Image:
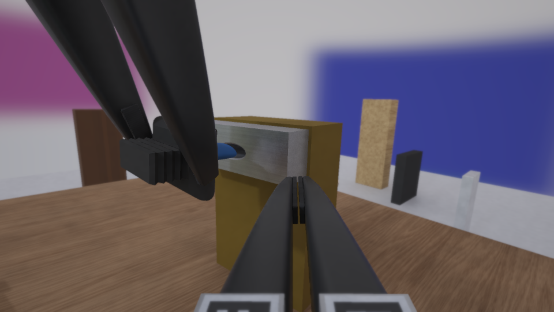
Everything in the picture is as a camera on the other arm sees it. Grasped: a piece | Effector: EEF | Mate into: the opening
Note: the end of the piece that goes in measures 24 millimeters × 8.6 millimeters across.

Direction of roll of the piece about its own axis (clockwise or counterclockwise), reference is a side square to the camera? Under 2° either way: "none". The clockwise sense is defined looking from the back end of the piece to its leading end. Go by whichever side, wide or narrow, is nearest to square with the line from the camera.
clockwise
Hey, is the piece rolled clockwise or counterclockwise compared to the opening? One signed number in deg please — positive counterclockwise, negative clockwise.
-3
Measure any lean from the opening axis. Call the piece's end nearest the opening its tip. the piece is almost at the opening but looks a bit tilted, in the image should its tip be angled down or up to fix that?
its tip should be angled up.
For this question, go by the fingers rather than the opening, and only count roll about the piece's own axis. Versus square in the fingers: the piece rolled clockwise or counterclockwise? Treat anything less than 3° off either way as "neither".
neither
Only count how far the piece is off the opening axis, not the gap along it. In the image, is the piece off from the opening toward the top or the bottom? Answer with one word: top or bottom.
top
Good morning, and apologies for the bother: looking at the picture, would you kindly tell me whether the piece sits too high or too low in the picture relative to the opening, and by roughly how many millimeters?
Too high, by 1.4 mm
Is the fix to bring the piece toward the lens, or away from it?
Away from the lens, 15.0 mm.
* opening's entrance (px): (231, 151)
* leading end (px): (224, 150)
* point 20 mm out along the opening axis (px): (209, 155)
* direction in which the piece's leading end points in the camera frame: [0.64, -0.11, 0.76]
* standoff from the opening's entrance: 1.92 cm
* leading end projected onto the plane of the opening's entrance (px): (246, 146)
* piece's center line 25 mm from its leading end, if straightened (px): (189, 155)
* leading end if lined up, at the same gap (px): (210, 154)
